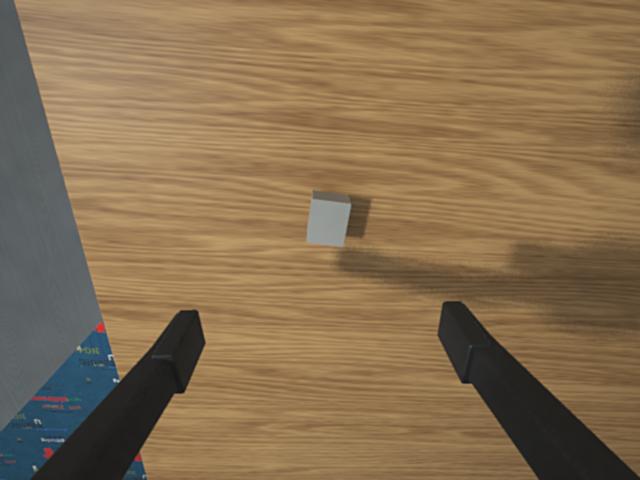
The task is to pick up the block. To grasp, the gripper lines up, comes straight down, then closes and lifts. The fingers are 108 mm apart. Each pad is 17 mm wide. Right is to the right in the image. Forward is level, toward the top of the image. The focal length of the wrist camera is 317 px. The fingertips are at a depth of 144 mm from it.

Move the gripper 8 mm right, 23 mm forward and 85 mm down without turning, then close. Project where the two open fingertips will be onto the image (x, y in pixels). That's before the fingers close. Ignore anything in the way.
[248, 213] and [410, 207]

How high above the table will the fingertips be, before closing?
10 mm

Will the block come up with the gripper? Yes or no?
Yes
